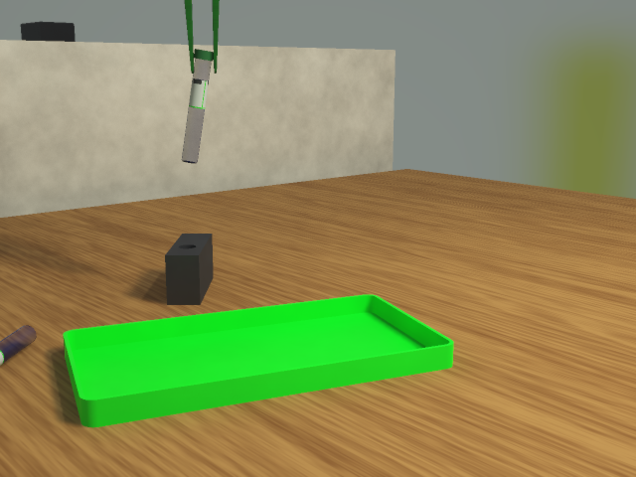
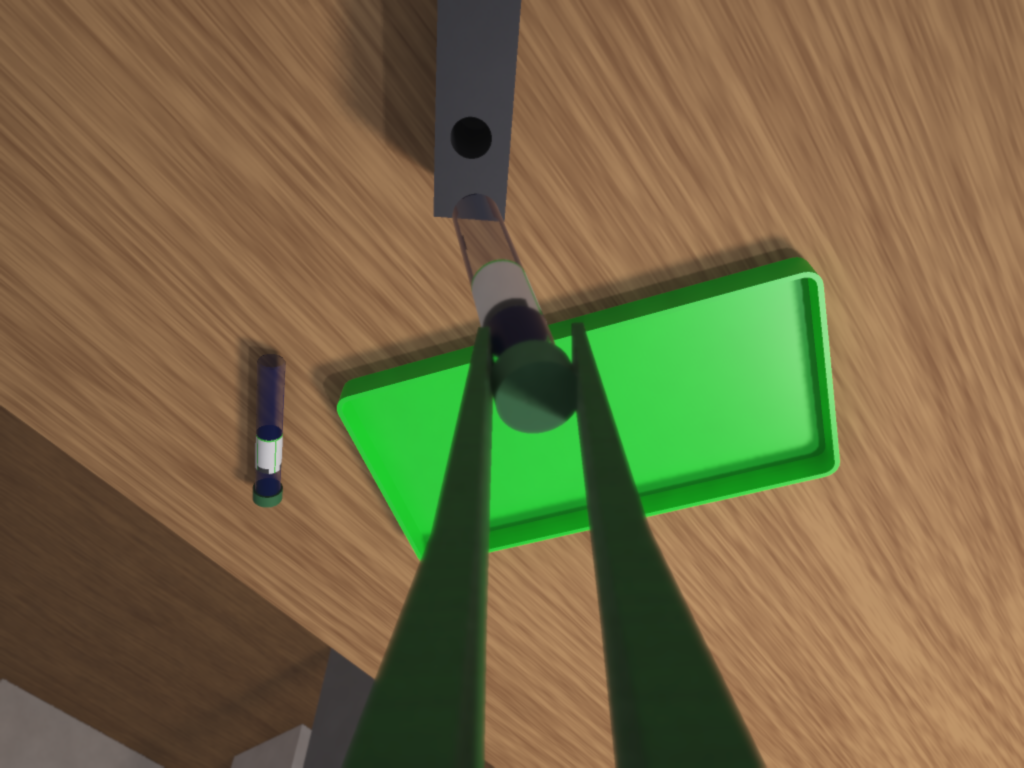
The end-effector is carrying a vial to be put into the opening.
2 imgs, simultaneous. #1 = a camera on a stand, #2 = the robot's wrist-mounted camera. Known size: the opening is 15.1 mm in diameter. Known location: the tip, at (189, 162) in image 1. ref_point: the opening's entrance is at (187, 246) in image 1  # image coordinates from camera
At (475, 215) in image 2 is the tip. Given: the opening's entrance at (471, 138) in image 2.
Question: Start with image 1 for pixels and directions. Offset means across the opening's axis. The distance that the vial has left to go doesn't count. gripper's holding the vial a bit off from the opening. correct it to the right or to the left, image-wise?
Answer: to the left
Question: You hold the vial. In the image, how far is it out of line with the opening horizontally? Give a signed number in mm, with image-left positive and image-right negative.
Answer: -4 mm
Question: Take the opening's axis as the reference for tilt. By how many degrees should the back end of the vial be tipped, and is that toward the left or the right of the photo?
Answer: 9°, toward the left.
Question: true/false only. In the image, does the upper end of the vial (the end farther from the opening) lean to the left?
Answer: false
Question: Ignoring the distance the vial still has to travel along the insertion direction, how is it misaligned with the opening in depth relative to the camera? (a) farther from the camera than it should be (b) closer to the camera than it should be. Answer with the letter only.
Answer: b
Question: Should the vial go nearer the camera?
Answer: No
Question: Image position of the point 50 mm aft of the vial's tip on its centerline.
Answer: (197, 101)
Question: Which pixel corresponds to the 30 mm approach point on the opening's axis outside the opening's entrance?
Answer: (185, 212)
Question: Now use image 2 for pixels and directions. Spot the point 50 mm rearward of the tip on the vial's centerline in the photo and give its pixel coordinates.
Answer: (503, 295)
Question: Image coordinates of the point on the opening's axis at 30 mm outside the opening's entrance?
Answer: (467, 163)
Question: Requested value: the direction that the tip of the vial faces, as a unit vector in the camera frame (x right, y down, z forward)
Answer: [-0.17, -0.55, 0.82]
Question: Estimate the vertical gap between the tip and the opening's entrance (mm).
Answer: 72 mm
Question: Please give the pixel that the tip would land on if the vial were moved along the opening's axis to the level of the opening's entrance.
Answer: (483, 142)
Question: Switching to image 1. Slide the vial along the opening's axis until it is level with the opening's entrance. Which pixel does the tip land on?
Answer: (192, 247)
